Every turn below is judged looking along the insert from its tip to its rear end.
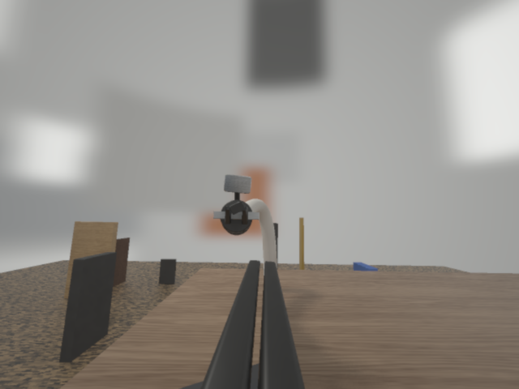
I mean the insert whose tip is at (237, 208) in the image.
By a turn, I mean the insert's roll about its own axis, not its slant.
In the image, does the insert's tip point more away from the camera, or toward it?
toward

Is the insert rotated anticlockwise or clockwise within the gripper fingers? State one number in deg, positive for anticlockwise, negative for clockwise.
+27
